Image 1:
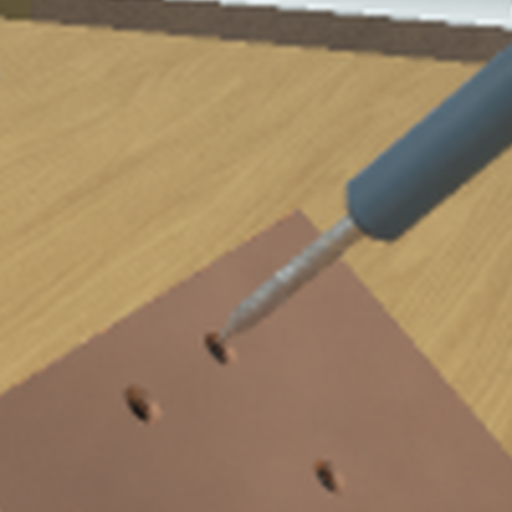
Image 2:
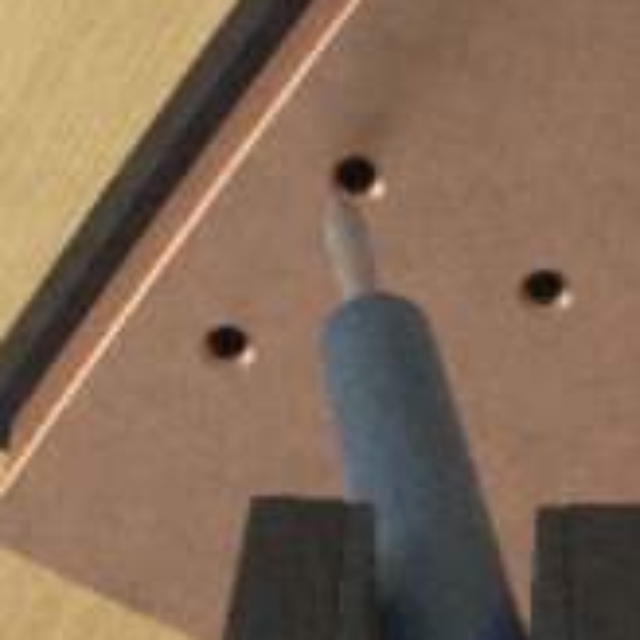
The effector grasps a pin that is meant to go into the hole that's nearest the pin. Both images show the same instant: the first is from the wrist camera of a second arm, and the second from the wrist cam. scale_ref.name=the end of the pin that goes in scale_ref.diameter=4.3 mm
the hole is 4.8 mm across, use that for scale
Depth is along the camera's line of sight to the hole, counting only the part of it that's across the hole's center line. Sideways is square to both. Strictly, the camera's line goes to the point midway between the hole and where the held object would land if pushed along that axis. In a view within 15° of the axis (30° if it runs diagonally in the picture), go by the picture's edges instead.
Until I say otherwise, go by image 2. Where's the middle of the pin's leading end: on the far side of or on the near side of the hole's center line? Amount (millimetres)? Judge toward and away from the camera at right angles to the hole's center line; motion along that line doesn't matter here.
0.7 mm to the far side
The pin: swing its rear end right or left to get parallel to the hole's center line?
Left
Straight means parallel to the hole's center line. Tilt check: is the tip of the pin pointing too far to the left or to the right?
left
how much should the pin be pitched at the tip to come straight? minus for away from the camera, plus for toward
+3°
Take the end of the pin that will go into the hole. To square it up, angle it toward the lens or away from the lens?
Toward the lens
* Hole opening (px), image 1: (221, 349)
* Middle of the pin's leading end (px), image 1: (217, 340)
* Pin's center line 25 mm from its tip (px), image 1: (328, 247)
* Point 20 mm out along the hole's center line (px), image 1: (300, 275)
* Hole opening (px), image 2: (356, 180)
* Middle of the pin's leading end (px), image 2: (337, 195)
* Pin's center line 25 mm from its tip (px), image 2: (364, 299)
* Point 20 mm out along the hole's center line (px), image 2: (362, 270)
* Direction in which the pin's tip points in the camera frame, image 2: [-0.17, -0.58, 0.80]
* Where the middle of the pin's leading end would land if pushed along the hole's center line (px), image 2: (337, 187)
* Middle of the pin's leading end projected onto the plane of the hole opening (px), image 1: (210, 346)
